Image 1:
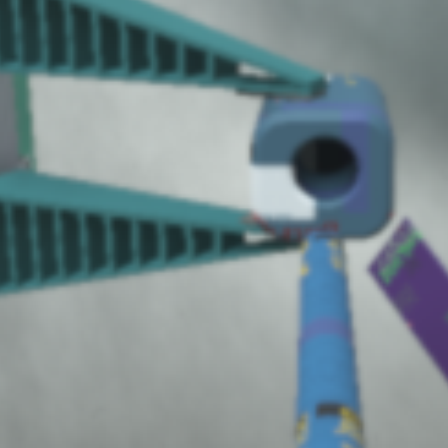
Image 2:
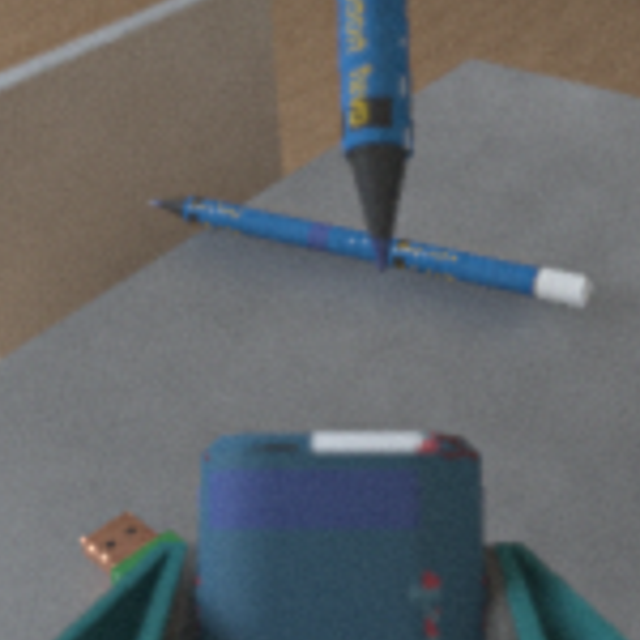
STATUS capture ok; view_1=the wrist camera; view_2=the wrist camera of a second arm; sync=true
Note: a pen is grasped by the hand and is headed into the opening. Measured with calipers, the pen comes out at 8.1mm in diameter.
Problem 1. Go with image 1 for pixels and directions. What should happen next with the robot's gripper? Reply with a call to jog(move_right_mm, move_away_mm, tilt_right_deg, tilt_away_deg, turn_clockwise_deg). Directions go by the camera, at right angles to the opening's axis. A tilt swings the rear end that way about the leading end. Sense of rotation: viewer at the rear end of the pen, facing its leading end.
jog(0.2, -6.4, -1, 2, 0)
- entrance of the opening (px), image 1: [325, 171]
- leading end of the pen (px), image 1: [322, 229]
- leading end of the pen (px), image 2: [382, 271]
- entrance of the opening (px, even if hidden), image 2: [324, 445]
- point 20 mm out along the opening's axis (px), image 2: [325, 265]
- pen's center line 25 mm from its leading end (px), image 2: [375, 60]
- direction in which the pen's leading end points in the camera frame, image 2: [0.03, 0.98, -0.20]
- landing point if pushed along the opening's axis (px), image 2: [383, 445]
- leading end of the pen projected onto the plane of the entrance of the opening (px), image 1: [323, 200]
